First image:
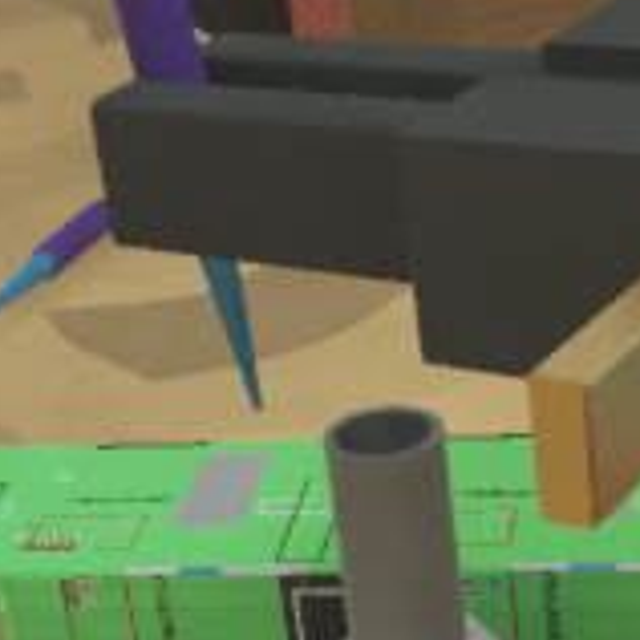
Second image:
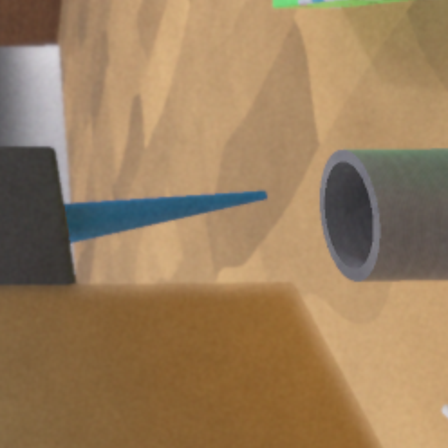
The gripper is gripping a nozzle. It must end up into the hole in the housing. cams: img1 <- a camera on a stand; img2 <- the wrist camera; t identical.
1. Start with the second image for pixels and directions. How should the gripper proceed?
Tilt the nozzle's rear end 7 degrees up in the image and 5 degrees toward the camera, pivoting on its tip. Move the nozzle 0.0028 m down in the image and 0.0170 m toward the camera. Then push it straight in.
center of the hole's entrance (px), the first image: [383, 432]
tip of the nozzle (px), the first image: [258, 408]
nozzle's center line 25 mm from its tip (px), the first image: [218, 256]
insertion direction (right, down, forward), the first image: [0.14, 0.90, 0.41]
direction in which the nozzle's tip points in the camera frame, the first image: [0.22, 0.83, 0.52]
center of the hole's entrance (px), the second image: [347, 214]
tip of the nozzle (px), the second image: [265, 194]
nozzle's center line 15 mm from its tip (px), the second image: [169, 208]
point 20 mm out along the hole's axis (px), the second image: [197, 216]
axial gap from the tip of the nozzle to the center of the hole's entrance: 0.0047 m
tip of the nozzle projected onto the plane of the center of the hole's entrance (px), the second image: [295, 194]
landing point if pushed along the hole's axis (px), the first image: [262, 438]
